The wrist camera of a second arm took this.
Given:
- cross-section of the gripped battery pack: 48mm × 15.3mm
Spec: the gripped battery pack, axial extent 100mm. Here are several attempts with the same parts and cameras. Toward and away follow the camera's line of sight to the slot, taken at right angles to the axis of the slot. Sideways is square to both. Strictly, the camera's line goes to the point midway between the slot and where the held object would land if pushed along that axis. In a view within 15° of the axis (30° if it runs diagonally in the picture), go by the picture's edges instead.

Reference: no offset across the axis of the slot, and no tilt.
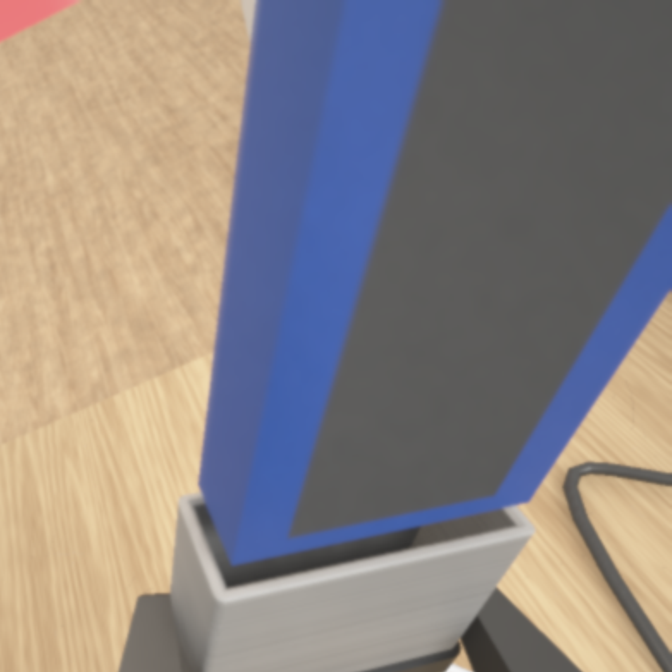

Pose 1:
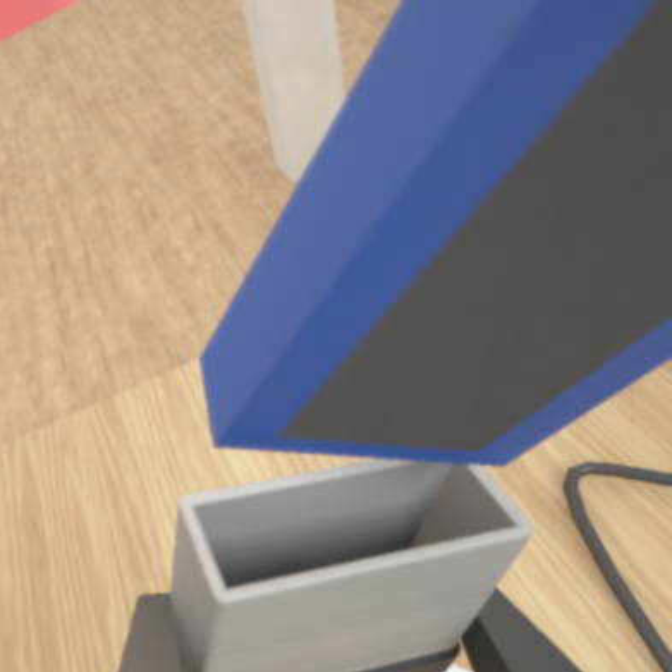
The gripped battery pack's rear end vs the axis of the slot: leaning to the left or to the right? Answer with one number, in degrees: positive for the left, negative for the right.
-19
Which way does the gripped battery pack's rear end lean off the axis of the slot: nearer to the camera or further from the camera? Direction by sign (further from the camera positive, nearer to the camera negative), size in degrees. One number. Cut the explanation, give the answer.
-6
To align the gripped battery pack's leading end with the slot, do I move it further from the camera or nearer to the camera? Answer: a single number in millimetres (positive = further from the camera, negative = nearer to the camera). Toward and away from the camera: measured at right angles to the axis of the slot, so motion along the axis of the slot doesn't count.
-5.7

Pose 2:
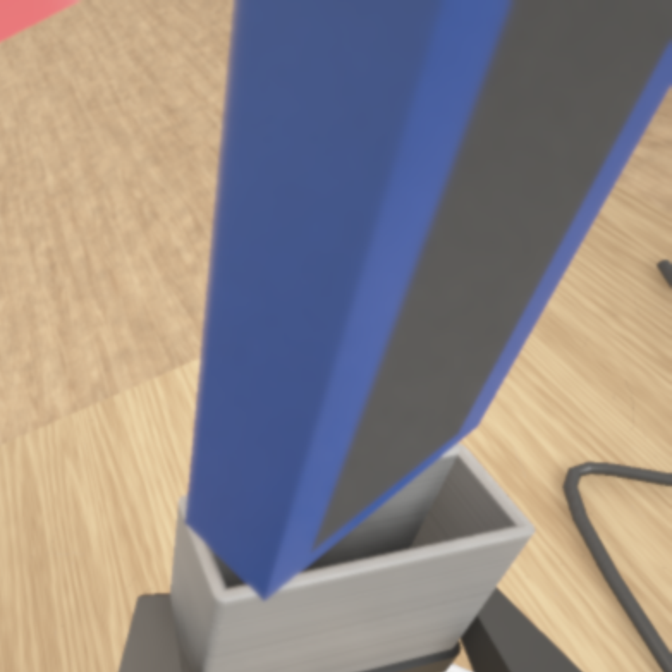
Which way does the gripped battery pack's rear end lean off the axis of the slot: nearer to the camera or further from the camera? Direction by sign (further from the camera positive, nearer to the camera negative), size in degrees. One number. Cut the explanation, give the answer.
-4
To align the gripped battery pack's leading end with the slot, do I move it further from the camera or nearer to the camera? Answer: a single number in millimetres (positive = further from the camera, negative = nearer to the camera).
2.2

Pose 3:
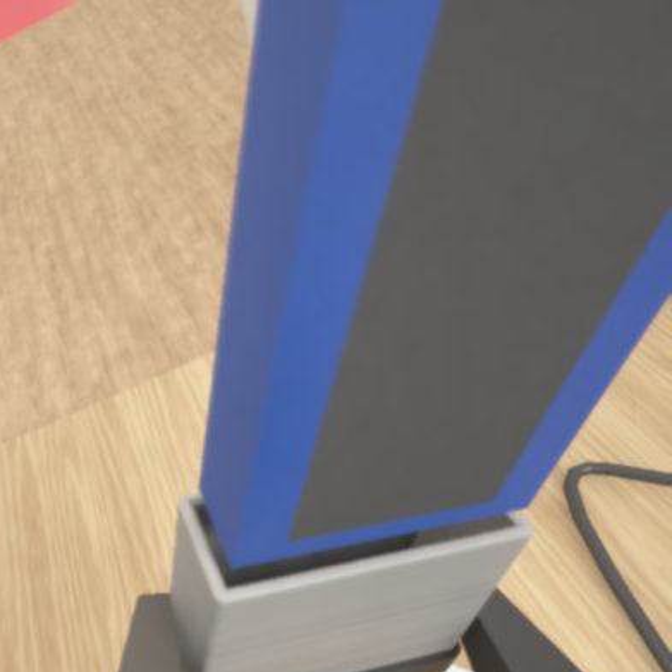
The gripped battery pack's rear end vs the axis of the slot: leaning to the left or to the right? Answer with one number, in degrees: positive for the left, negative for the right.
0
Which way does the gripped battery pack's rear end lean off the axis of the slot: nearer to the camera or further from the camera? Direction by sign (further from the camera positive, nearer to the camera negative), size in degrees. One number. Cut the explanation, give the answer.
0
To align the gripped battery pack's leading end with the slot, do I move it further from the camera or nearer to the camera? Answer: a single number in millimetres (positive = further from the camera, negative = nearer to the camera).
-0.1
